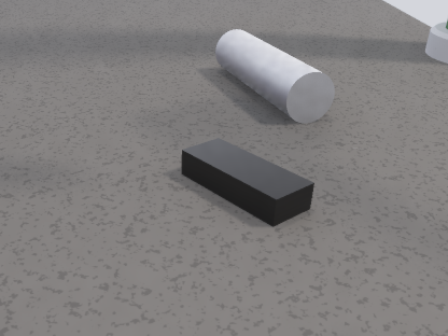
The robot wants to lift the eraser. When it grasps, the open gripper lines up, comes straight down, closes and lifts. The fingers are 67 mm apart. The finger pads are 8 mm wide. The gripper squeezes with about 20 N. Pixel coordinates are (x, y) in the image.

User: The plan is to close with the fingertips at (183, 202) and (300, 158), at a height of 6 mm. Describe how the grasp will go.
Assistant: It's held firmly, and lifts cleanly.
